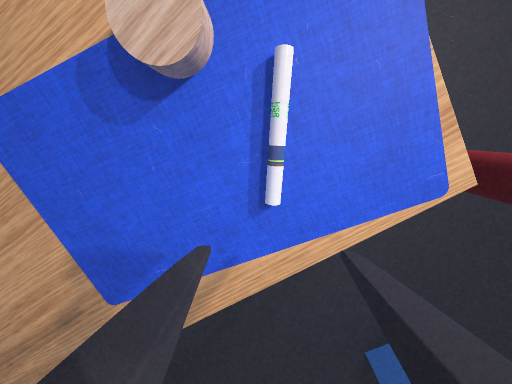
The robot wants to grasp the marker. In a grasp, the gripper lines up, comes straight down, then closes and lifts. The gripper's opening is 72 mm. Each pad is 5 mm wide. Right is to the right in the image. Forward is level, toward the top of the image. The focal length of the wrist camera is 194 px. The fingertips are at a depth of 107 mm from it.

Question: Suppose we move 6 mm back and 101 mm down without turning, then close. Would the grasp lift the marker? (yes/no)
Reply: yes

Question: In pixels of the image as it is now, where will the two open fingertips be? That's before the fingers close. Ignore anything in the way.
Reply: [235, 200] and [302, 202]

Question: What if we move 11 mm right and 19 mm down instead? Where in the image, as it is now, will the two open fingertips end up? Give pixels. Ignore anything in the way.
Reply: [234, 232] and [346, 236]

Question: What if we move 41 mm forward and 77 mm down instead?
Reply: [229, 158] and [311, 160]
